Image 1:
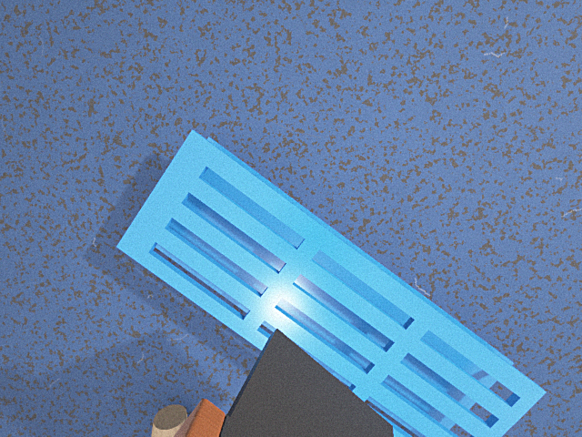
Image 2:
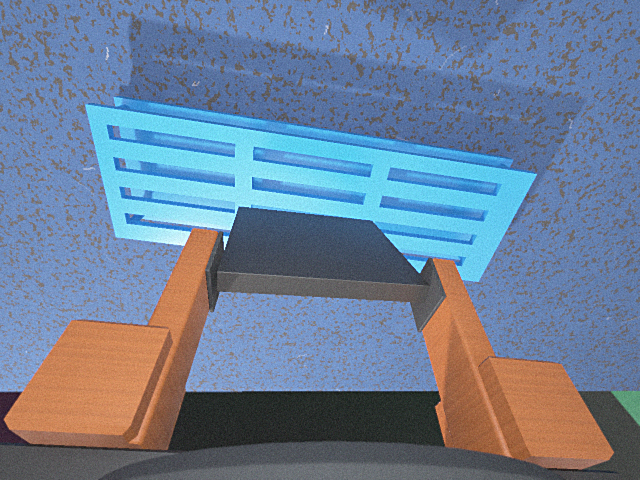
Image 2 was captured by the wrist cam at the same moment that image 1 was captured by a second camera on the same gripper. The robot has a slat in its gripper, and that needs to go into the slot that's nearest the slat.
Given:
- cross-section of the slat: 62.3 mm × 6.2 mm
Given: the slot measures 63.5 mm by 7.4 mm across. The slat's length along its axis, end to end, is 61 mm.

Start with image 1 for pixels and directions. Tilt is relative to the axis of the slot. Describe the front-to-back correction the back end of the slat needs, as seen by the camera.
Leaning toward the camera
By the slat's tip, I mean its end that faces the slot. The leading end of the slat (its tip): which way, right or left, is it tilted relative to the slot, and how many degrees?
Right, 12°
